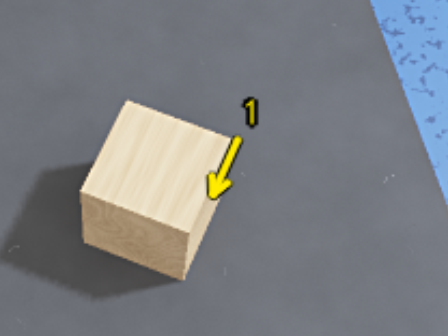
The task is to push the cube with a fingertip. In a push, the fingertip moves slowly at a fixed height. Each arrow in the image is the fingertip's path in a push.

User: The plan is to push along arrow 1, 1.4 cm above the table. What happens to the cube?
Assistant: It slides, and turns clockwise by about 20° (seen from above).
